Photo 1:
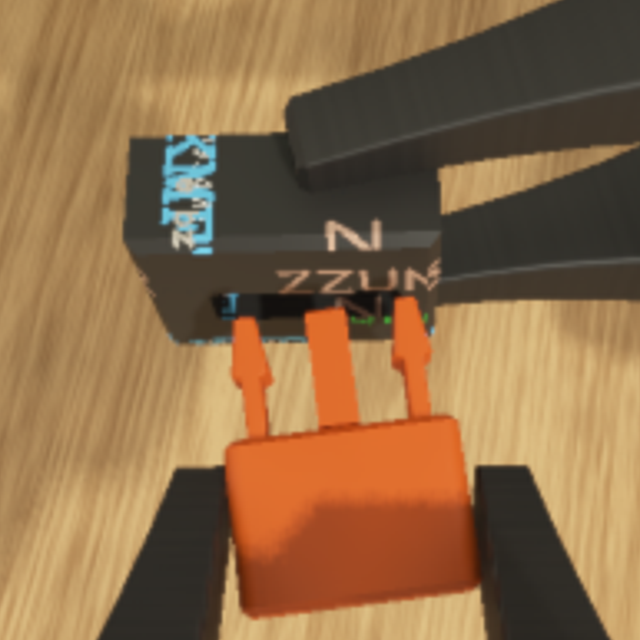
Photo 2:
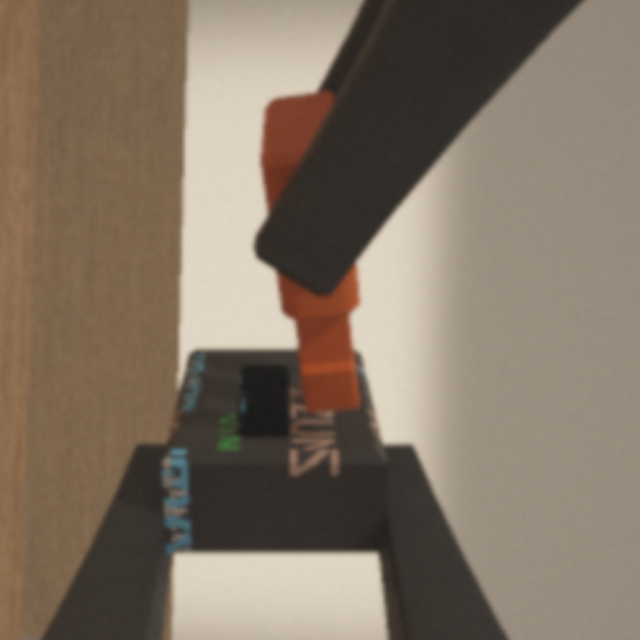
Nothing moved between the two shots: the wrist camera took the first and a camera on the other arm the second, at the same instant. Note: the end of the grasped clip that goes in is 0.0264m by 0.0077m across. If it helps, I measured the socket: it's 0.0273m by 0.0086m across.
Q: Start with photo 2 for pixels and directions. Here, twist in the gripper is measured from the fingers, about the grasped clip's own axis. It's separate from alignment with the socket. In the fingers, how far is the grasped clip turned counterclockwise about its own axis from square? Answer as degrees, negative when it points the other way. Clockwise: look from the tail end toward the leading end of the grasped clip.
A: +1

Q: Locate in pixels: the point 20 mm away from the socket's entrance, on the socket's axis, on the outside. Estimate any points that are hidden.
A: (264, 280)

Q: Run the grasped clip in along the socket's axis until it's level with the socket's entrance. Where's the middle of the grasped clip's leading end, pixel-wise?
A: (328, 407)

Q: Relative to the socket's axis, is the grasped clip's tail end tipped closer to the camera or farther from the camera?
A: closer

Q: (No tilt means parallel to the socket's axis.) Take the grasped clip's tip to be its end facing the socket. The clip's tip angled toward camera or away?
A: away

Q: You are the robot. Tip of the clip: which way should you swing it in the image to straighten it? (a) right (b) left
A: b

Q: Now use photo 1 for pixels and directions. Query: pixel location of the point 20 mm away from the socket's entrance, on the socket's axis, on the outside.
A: (306, 436)

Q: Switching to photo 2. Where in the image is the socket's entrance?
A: (264, 398)

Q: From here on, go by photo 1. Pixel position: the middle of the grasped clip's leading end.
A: (325, 317)

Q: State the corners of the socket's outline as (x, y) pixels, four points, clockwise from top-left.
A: (208, 294), (402, 290), (402, 316), (218, 320)

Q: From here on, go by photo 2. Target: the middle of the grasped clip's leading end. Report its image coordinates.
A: (329, 368)

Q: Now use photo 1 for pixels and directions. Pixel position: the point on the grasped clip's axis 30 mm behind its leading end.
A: (354, 538)

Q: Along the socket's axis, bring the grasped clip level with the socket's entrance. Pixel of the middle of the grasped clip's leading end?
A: (325, 272)

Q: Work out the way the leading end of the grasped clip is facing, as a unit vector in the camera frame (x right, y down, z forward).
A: [-0.13, -0.97, 0.21]

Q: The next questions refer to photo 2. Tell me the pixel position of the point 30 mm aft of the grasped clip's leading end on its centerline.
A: (308, 181)

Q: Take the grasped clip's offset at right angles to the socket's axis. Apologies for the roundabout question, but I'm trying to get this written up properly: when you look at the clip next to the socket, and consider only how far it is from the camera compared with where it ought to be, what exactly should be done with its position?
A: Move it farther from the camera

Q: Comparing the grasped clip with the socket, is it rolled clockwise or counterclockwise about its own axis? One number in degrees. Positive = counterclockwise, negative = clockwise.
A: -1

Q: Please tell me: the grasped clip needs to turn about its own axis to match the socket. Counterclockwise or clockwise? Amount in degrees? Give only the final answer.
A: counterclockwise, 1°

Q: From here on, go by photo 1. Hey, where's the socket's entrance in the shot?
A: (307, 305)

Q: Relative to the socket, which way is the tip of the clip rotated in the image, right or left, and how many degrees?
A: Left, 7 degrees

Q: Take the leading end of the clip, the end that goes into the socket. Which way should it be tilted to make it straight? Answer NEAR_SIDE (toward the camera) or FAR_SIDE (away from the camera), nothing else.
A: FAR_SIDE
